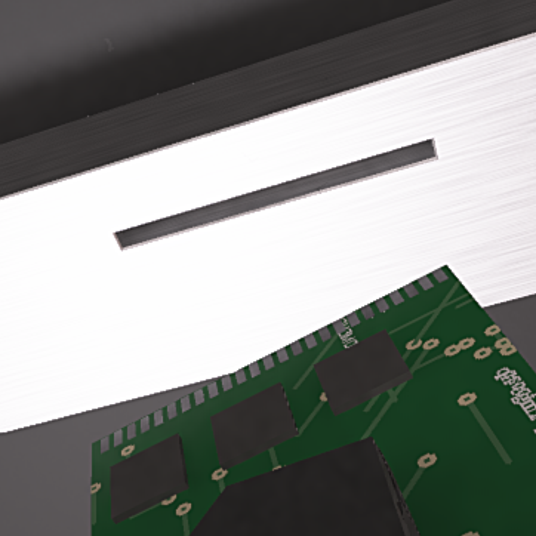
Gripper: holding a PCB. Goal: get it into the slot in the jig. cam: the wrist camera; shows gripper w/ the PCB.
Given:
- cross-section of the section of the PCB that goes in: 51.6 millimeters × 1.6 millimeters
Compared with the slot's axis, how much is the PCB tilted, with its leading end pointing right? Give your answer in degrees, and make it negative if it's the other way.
-6
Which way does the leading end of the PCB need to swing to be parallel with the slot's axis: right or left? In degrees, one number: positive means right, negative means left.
6
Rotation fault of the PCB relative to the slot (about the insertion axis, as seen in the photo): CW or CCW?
CCW
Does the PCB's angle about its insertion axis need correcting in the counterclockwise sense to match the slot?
No.
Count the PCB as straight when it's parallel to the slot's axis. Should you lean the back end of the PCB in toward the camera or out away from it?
away
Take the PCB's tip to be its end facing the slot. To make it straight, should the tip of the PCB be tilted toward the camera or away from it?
The tip should be tilted 15° toward the camera.
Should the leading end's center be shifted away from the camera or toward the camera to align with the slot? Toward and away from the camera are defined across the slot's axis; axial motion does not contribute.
away
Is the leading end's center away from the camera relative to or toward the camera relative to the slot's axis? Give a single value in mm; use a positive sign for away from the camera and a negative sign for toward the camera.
-3.8
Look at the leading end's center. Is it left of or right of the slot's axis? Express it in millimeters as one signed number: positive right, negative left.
-3.2
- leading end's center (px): x=266, y=360
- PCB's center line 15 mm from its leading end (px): x=285, y=417
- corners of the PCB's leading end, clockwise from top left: x=95, y=440, x=441, y=265, x=445, y=275, x=101, y=449
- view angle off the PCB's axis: 28 degrees
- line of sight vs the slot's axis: 33 degrees
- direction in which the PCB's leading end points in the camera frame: [-0.11, -0.48, 0.87]
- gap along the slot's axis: 43.3 mm
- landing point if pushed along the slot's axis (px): x=249, y=179
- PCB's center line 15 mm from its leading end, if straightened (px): x=274, y=443
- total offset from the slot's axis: 4.9 mm
